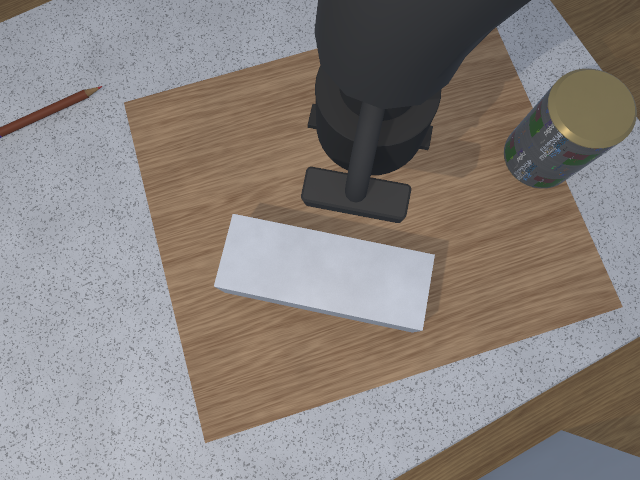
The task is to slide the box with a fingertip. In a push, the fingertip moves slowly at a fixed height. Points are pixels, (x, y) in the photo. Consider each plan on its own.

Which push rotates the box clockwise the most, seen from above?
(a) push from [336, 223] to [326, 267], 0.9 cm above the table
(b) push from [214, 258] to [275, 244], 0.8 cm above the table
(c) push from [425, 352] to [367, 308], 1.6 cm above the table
(b)

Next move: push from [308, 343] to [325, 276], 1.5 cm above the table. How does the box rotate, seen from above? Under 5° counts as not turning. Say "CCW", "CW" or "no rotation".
no rotation

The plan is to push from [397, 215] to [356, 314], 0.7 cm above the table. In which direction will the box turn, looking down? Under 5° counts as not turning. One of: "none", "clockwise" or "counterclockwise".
clockwise
